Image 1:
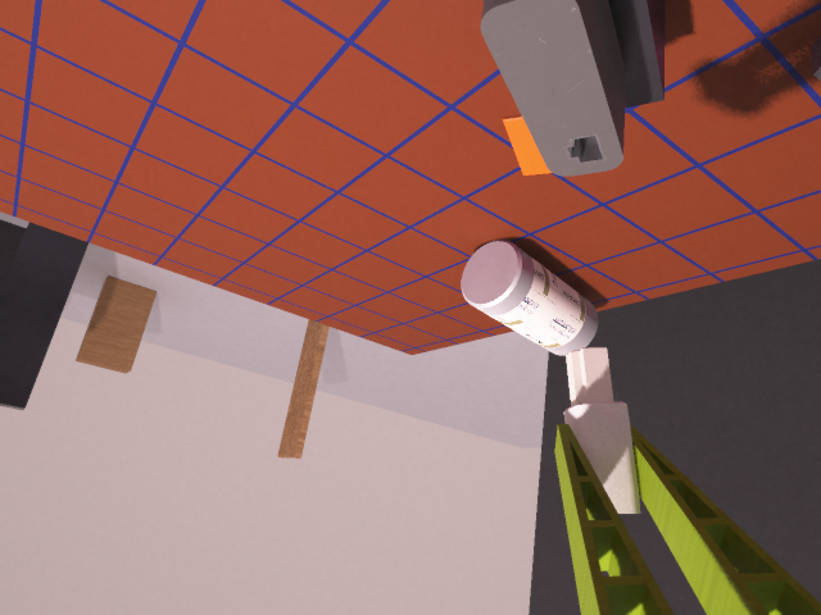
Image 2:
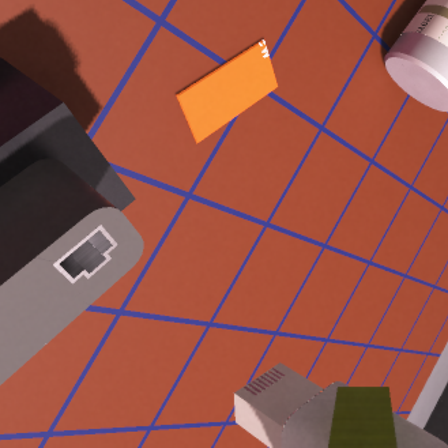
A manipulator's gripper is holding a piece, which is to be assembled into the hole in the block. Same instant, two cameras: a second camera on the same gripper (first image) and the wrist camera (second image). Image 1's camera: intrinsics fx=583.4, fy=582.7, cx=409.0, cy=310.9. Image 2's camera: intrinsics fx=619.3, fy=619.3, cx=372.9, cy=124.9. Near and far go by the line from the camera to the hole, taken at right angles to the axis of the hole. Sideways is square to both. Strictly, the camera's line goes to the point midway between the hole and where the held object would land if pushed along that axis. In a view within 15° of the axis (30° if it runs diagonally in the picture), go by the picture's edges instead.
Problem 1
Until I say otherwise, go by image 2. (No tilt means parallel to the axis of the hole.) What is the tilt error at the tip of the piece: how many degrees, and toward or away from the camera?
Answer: 8° away from the camera
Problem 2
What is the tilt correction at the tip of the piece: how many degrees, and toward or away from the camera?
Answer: 8° toward the camera
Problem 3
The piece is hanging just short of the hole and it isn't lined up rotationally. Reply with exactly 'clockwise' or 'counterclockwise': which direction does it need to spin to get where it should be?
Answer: counterclockwise
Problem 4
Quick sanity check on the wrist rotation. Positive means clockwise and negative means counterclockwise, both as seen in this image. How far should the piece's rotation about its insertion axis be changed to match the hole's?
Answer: -30°
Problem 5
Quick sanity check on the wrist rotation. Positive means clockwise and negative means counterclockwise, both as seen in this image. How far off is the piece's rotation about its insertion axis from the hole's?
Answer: 30°
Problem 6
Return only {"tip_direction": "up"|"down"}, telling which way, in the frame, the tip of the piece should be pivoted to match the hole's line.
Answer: {"tip_direction": "up"}
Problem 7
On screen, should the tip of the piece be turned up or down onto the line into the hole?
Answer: up
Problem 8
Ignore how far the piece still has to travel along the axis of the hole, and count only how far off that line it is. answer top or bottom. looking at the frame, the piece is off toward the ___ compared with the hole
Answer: top
